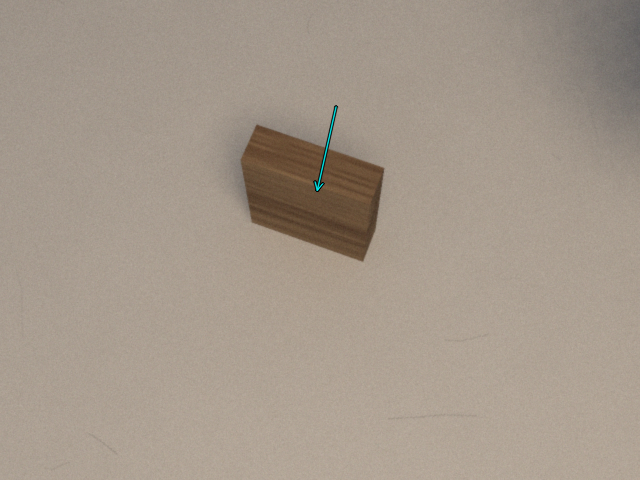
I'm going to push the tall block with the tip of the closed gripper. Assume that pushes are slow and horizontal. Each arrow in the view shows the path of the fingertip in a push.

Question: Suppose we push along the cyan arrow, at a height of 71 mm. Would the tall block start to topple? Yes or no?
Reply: Yes
